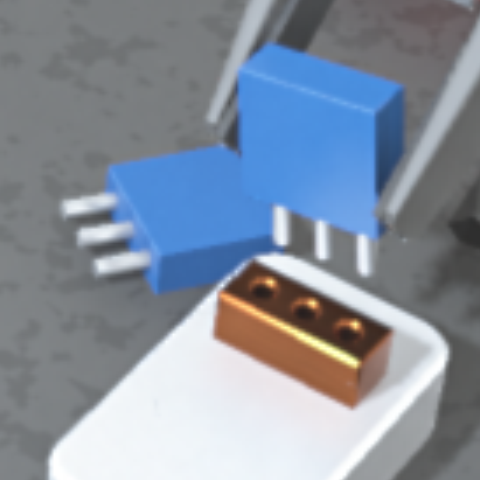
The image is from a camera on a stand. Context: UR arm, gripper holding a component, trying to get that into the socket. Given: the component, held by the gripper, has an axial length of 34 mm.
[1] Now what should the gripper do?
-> Tilt the component's top 9° to the right and 4° nearer to the camera, pivoting on its tip. Shift the component 1.7 mm to the left and 4.3 mm nearer to the camera. Then push it straight in.

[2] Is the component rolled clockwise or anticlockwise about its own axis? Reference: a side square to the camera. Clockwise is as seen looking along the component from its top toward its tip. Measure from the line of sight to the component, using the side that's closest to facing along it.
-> clockwise

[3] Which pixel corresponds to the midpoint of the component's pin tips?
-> [325, 254]

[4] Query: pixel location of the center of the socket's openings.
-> [305, 309]

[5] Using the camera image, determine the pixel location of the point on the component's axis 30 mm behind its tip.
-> [320, 98]

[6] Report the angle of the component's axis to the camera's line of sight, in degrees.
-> 54°

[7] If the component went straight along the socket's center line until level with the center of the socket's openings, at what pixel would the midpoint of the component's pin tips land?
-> [318, 294]

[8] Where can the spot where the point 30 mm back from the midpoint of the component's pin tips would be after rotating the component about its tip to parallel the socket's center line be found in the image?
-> [349, 109]
